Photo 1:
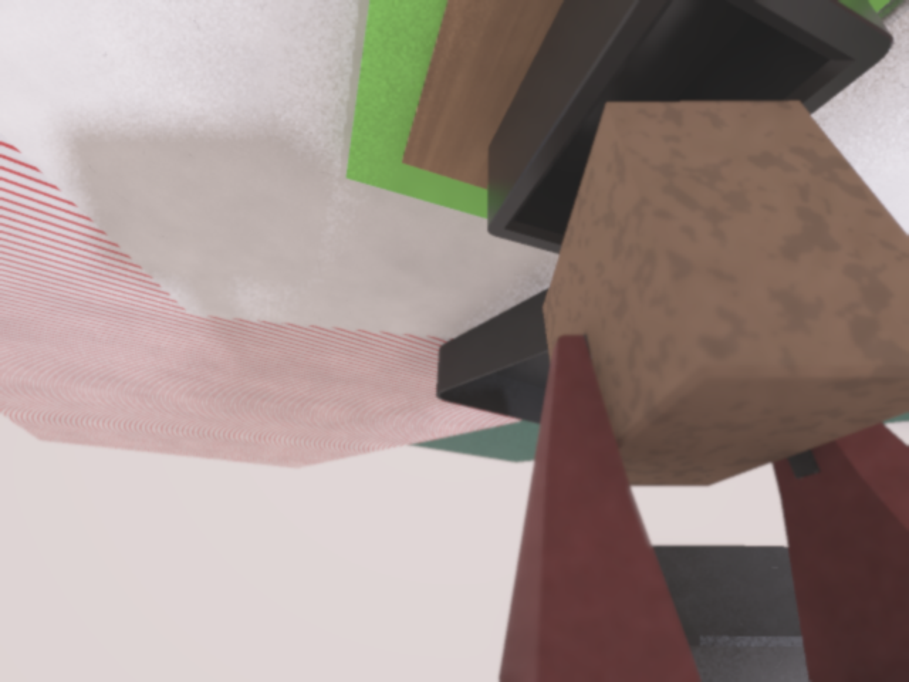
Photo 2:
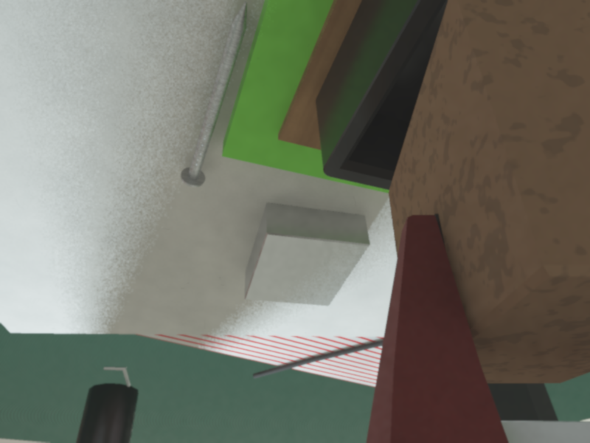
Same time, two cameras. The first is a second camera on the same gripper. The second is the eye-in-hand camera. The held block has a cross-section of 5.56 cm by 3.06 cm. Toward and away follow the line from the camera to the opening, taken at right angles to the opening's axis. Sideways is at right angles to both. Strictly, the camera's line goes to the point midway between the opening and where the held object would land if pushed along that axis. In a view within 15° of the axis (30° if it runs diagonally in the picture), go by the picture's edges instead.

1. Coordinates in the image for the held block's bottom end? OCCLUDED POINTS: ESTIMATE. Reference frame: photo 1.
(634, 229)

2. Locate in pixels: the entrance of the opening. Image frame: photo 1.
(637, 164)

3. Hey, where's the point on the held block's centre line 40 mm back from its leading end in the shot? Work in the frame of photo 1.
(689, 399)

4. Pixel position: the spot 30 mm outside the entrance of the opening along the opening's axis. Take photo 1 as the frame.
(660, 280)

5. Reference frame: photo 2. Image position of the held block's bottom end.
(484, 113)

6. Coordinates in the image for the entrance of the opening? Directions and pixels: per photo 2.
(459, 98)

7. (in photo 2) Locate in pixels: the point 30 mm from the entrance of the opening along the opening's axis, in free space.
(500, 192)

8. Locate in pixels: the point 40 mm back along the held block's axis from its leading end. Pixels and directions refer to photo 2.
(539, 292)

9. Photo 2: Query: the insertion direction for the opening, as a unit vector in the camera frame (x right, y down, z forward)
[-0.04, -0.79, 0.61]

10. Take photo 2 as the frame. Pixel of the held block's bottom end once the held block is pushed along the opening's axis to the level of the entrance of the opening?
(466, 76)

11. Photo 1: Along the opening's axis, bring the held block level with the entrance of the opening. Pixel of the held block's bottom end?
(627, 185)

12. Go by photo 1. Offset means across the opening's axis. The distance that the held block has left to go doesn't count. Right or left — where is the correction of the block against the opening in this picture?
Right

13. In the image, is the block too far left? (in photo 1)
Yes

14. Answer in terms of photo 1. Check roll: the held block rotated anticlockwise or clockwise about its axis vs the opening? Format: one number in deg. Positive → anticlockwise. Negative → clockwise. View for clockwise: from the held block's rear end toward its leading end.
20.2

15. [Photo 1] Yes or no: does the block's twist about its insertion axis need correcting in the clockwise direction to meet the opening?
Yes

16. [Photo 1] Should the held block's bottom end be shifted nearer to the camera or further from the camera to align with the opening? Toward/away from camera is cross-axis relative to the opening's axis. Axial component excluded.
nearer

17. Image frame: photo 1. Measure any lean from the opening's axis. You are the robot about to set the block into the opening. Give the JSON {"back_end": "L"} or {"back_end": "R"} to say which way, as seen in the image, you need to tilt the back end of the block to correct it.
{"back_end": "L"}

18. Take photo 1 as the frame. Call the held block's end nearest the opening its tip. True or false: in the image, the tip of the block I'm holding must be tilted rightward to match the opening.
True

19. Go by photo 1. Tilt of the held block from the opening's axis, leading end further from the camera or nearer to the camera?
further

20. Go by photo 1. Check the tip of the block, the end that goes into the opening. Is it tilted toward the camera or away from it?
Away from it
